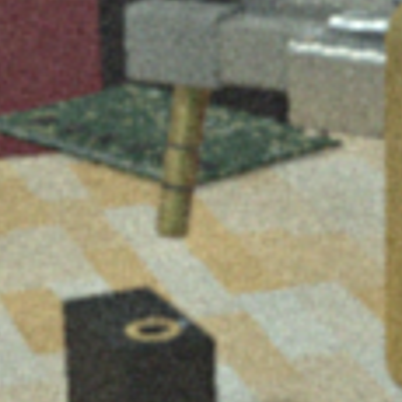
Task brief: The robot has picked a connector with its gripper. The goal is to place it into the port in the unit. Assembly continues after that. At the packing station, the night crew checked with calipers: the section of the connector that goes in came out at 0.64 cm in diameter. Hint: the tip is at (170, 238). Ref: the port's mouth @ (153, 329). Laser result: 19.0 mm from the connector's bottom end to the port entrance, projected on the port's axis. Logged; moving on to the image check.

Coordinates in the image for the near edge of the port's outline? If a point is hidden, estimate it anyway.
(153, 335)
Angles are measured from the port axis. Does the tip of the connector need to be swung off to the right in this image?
Yes.
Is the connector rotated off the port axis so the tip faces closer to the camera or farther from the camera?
Closer
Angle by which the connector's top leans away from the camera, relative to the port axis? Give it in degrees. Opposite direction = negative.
+14.6
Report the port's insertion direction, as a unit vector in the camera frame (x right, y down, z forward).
[0.01, 0.93, 0.36]
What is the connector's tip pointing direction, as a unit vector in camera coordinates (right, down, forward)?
[-0.15, 0.98, 0.10]
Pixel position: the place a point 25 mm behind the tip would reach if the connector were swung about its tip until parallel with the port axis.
(165, 107)
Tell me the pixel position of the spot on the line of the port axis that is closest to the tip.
(149, 234)
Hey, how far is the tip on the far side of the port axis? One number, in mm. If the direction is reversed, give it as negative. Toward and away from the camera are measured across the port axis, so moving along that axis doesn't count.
-3
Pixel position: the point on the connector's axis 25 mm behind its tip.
(190, 104)
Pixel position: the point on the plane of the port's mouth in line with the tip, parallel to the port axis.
(174, 334)
